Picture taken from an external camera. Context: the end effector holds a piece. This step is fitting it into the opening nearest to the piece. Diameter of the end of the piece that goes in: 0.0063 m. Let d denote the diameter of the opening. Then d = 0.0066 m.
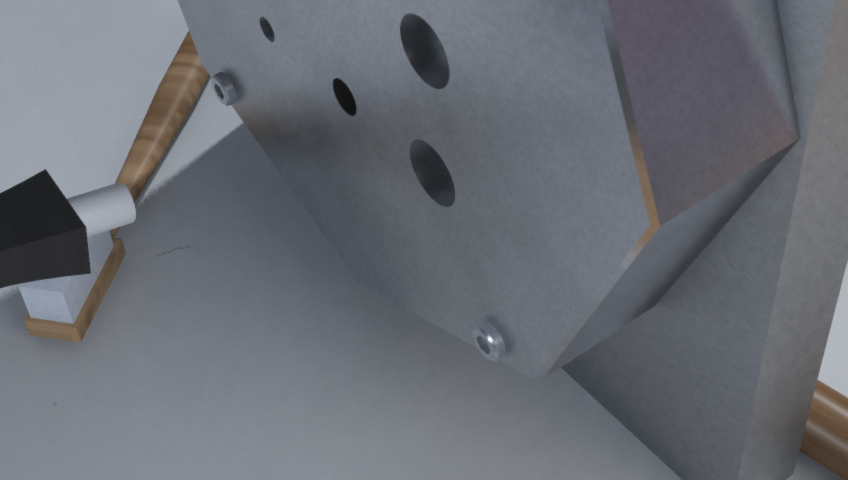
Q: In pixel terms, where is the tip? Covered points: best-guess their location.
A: [127, 202]
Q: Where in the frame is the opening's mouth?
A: [344, 97]
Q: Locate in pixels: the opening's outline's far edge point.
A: [337, 100]
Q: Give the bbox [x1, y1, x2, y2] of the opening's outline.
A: [332, 78, 356, 115]
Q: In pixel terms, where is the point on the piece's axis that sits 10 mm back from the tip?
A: [63, 222]
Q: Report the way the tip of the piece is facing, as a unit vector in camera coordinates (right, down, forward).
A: [0.83, -0.31, 0.46]
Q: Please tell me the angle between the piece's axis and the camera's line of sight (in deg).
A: 73°
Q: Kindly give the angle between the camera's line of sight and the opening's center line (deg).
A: 67°
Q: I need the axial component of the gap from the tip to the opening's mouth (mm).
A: 38.2 mm
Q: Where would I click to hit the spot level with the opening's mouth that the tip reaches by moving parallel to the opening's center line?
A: [338, 93]
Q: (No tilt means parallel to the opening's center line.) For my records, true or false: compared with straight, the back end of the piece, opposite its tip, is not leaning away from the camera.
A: True
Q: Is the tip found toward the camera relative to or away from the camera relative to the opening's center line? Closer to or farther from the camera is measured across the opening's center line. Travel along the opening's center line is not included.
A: away
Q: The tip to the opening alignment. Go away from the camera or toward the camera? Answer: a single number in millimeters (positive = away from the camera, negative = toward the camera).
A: -1.5
